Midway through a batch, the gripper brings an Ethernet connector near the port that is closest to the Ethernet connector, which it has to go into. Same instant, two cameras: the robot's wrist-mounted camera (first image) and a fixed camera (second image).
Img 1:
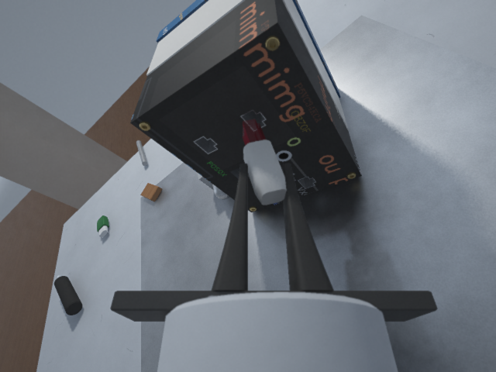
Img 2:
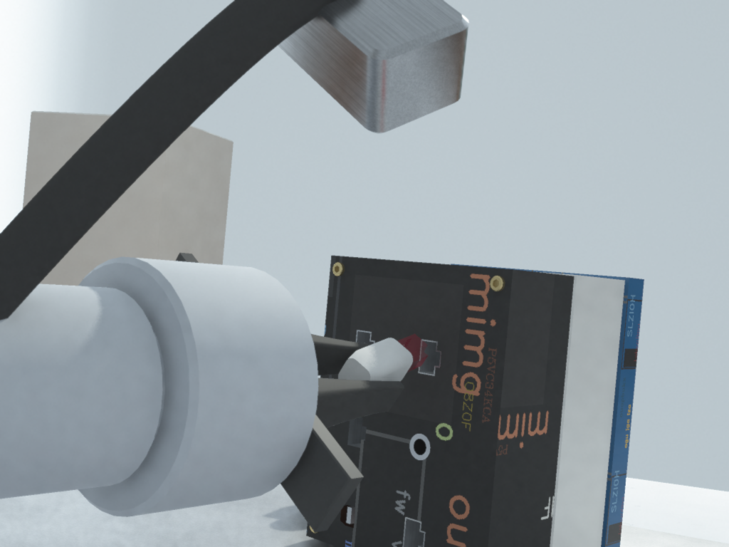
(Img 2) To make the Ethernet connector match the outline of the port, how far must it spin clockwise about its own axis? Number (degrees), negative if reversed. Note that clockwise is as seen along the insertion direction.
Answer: -34

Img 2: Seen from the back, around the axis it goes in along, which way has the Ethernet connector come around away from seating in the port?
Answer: Clockwise
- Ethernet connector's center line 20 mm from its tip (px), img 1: (259, 158)
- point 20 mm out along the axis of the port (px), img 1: (253, 148)
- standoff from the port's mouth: 7 mm
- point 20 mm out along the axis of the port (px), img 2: (393, 357)
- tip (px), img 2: (414, 351)
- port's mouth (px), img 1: (253, 120)
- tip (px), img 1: (248, 128)
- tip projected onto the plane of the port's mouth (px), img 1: (248, 119)
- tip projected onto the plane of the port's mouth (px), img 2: (425, 351)

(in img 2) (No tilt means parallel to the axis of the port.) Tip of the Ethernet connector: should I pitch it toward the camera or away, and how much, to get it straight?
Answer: Toward, 9°

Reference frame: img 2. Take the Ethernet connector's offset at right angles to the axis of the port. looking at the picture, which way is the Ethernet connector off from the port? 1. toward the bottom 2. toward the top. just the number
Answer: 2

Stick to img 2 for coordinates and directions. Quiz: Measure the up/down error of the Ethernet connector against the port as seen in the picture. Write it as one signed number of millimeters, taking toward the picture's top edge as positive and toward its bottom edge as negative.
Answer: +2 mm

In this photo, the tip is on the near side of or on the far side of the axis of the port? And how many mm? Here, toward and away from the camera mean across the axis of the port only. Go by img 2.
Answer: far side, 1 mm

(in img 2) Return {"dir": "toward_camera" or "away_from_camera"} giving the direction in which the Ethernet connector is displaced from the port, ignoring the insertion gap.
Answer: {"dir": "away_from_camera"}
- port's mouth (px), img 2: (427, 357)
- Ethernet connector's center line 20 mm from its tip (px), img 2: (387, 362)

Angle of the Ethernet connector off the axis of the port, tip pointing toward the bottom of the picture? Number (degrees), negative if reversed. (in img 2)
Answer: -12

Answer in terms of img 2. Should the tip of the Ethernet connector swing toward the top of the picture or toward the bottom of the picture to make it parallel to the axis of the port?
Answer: down
